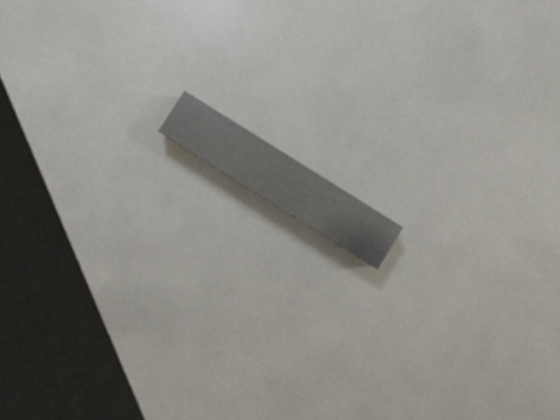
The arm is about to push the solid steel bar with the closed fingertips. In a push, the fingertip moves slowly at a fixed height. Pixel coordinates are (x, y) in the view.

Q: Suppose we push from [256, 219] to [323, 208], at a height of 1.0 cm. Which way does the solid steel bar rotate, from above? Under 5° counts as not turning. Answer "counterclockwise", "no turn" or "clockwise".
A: counterclockwise

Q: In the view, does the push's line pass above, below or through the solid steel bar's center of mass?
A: Below it

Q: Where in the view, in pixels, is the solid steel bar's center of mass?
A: [279, 180]
